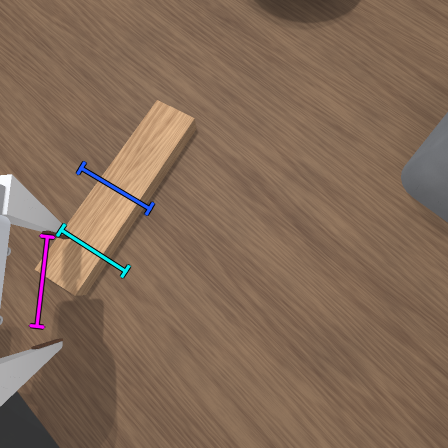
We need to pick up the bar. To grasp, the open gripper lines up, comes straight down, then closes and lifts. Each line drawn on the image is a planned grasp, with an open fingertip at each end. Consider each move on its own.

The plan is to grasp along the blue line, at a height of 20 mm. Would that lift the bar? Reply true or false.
false

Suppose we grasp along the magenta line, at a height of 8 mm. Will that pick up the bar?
No
